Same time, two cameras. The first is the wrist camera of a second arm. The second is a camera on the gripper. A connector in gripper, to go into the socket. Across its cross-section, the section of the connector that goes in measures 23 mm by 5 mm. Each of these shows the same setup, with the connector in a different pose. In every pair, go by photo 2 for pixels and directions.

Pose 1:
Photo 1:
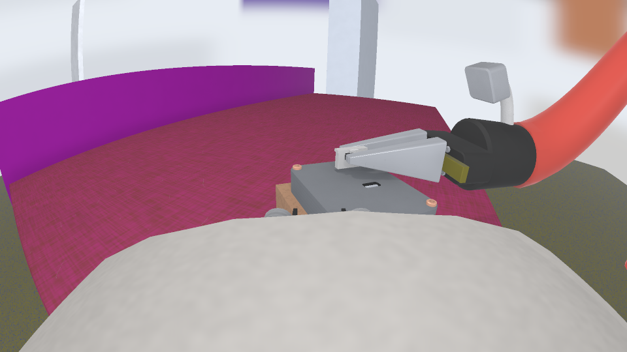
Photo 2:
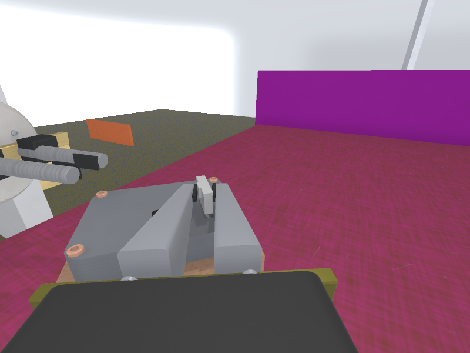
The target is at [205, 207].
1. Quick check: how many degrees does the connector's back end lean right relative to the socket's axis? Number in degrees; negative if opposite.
0
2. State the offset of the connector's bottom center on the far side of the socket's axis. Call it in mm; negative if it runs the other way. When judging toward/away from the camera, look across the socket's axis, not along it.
0
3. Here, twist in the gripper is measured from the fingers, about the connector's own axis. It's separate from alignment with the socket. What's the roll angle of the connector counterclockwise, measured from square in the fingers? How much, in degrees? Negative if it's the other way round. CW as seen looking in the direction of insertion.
+14
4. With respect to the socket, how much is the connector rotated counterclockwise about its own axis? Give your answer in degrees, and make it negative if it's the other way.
0
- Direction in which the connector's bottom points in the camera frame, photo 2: [-0.01, 0.91, 0.41]

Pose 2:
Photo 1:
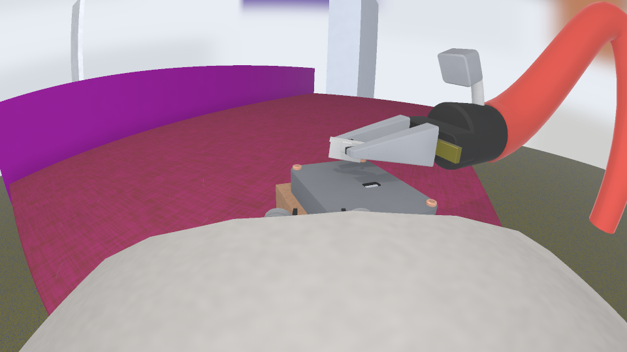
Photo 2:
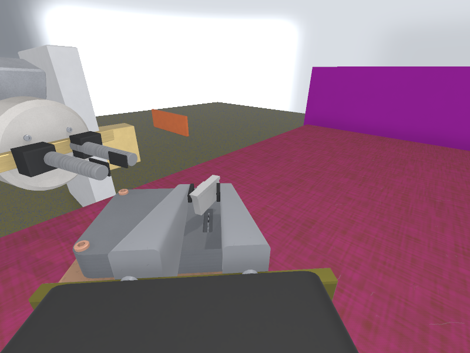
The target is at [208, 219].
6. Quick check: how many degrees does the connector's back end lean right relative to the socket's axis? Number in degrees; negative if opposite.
-6
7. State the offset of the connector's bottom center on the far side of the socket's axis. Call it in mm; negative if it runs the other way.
+5
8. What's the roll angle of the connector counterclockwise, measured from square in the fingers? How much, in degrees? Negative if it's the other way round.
-32
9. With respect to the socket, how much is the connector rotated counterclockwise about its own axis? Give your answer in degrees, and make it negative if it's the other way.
-32
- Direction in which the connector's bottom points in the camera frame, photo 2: [0.09, 0.88, 0.47]

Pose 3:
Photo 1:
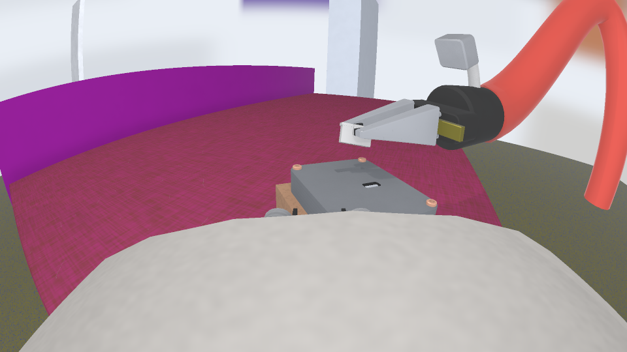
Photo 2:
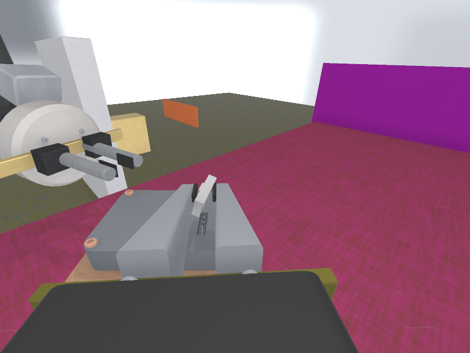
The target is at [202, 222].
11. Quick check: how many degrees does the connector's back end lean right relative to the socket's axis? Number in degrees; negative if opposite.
+14
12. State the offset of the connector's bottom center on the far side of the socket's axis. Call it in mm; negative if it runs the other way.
-2
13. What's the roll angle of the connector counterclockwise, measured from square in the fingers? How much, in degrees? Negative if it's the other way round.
-18
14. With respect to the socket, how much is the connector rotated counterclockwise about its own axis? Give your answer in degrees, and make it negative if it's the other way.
-13
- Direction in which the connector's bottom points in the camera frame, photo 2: [-0.32, 0.71, 0.63]

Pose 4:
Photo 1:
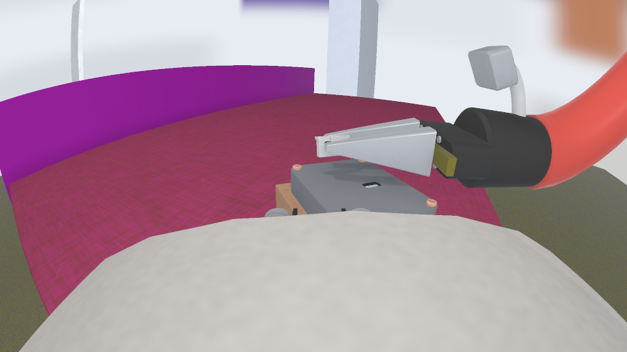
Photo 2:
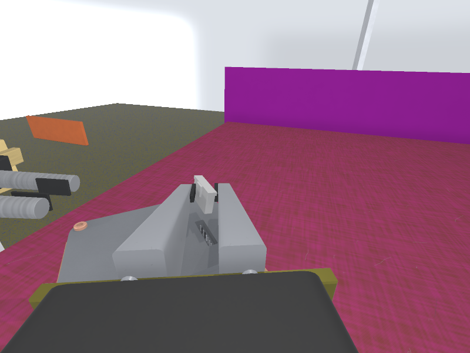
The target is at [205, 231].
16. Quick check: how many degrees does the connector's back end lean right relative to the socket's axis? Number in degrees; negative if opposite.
+11
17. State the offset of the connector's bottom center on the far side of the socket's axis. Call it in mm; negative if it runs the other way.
+13
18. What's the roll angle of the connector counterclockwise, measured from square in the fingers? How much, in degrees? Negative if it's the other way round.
+24
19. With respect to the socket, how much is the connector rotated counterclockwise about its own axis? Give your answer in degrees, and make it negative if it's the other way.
0
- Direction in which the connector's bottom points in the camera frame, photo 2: [-0.20, 0.92, 0.35]

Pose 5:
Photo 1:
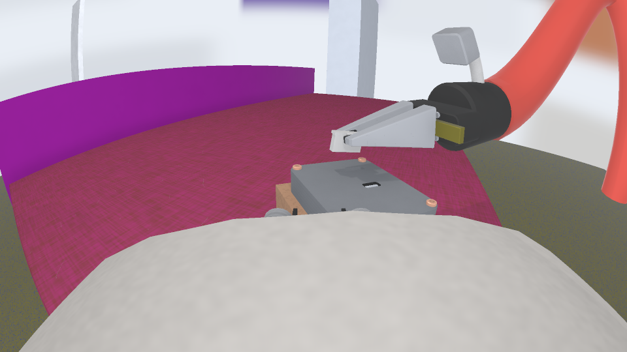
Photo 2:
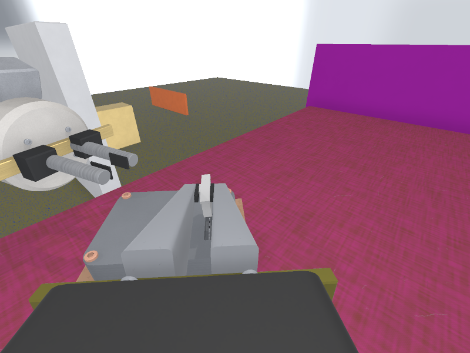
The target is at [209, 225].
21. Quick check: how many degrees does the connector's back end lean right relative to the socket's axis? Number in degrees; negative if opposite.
-4
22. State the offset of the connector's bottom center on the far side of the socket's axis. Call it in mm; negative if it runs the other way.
+5
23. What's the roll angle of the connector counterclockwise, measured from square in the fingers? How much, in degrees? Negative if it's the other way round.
0
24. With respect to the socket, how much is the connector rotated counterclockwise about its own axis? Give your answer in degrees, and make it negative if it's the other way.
0
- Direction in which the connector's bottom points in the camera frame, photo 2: [0.05, 0.78, 0.62]
